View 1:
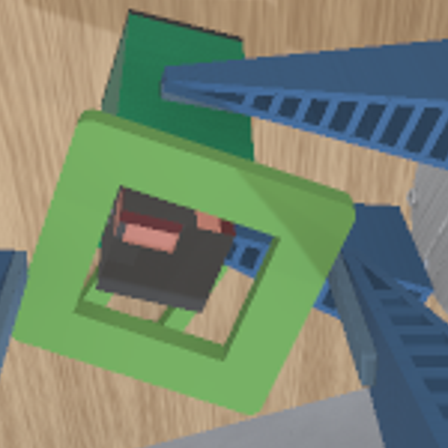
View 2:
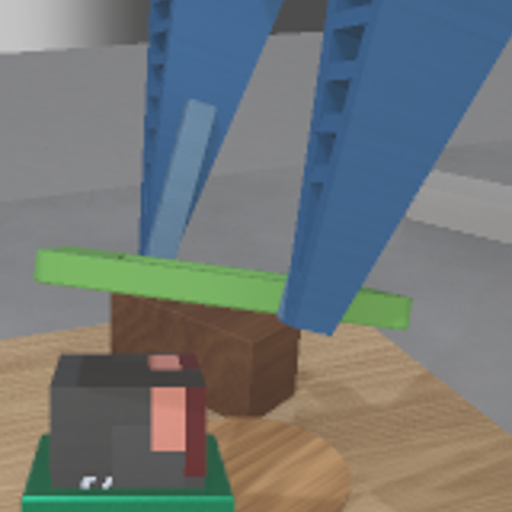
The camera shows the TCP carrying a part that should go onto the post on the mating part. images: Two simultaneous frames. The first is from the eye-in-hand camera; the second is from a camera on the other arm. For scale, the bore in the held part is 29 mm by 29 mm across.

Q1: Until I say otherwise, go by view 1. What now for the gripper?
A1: Swing the part's tail end 3° right and 8° farther from the camera, pivoting on its leading end. Twist it 2° counterclockwise, as seen from its tail end. Shift the part 1.3 cm farther from the camera. Then guide it straight on.

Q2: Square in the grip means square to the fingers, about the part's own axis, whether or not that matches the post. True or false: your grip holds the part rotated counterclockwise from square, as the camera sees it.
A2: False

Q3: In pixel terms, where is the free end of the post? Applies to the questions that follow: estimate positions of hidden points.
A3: (163, 263)

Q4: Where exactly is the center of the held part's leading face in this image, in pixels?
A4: (175, 261)

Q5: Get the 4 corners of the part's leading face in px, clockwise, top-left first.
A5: (83, 104), (357, 195), (256, 400), (11, 321)

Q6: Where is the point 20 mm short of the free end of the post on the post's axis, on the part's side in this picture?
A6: (160, 347)

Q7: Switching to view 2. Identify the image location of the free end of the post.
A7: (128, 369)

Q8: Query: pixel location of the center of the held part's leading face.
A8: (209, 295)

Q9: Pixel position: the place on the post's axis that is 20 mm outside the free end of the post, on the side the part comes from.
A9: (128, 241)

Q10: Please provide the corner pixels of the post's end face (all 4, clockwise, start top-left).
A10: (60, 353), (195, 353), (206, 387), (49, 387)

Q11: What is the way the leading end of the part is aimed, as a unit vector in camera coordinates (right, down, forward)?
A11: [-0.13, 0.99, 0.06]

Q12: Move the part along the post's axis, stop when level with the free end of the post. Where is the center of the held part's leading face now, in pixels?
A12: (208, 367)

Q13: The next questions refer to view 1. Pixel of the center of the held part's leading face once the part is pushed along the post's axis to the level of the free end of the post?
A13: (176, 216)

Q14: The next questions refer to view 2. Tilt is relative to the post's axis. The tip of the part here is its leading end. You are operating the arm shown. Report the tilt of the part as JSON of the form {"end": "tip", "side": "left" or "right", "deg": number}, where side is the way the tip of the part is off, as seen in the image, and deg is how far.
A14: {"end": "tip", "side": "left", "deg": 7}
